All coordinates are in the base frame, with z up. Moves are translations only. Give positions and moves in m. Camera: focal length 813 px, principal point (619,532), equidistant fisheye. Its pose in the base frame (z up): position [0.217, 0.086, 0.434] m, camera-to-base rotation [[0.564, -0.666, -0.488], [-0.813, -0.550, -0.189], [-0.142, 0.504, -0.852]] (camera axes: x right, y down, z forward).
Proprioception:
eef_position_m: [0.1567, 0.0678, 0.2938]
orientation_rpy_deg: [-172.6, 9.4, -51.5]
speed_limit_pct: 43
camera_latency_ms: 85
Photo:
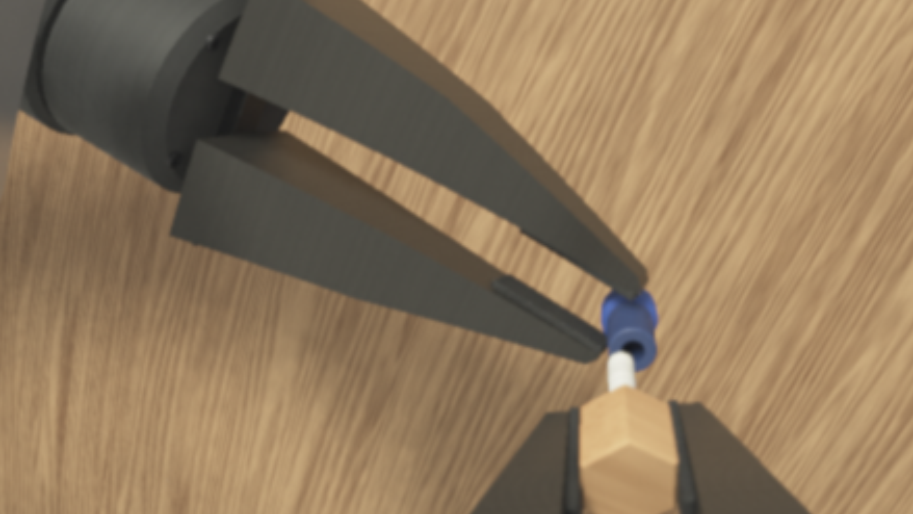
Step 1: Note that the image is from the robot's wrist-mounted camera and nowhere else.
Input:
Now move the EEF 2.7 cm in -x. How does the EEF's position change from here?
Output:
[-0.0270, 0.0000, 0.0000]
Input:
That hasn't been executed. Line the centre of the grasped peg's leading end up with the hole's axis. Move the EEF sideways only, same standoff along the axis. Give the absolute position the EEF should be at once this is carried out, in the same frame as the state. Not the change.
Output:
[0.1568, 0.0643, 0.2931]
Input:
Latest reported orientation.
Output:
[-172.6, 9.4, -51.5]
